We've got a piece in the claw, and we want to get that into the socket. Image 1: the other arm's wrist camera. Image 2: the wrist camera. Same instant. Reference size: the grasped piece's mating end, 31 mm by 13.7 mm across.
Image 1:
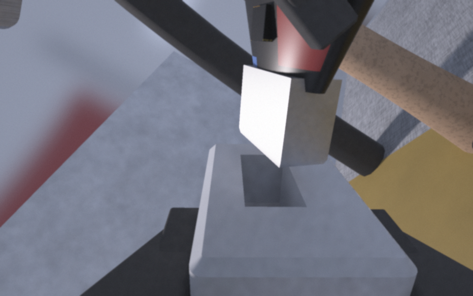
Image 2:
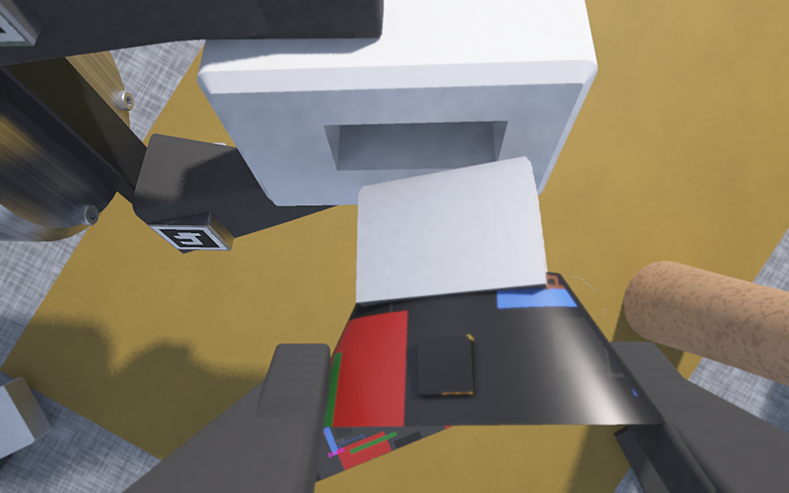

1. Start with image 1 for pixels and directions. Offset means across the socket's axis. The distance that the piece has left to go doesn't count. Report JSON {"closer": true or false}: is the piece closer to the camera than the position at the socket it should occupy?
{"closer": false}
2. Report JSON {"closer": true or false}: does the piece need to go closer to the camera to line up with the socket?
{"closer": true}
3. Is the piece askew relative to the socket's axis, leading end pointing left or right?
left
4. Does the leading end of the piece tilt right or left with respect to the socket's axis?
left
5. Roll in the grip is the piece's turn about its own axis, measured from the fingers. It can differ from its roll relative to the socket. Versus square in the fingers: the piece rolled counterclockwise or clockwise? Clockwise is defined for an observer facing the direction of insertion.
counterclockwise
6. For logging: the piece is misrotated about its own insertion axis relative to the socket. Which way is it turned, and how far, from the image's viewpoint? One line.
counterclockwise 17 degrees
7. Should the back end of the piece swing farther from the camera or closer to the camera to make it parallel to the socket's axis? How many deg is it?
1° closer
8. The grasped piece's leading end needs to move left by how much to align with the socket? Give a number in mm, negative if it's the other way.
2
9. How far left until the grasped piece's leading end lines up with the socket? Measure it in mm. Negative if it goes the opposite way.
2
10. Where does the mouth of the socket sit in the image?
[267, 176]
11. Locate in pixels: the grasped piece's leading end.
[276, 146]
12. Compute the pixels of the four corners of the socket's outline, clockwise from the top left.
[240, 154], [283, 155], [306, 207], [244, 206]
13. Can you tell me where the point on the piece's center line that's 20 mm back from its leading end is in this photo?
[285, 79]
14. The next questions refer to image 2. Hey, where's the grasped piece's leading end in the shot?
[448, 188]
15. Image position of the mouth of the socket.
[415, 147]
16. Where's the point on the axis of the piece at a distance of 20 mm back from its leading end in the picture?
[454, 291]
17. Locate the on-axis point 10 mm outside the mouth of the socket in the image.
[415, 194]
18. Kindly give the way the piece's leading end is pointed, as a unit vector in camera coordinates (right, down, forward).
[-0.01, -0.94, 0.35]
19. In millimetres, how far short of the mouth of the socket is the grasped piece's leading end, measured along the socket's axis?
7 mm
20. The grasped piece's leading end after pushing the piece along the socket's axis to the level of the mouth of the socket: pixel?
[447, 156]
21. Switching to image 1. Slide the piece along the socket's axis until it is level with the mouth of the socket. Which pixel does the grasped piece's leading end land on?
[275, 167]
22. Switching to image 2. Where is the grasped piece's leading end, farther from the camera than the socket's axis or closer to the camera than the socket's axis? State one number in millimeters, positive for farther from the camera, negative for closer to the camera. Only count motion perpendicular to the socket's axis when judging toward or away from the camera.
3
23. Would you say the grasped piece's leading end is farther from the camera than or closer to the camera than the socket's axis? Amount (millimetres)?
3 mm farther
